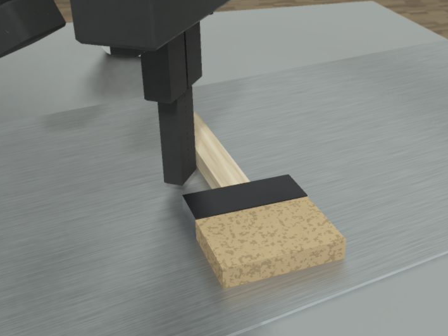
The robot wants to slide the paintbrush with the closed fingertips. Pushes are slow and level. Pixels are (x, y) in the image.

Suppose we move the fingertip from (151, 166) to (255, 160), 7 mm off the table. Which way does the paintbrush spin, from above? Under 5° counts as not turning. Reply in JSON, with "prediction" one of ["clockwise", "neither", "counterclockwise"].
{"prediction": "clockwise"}
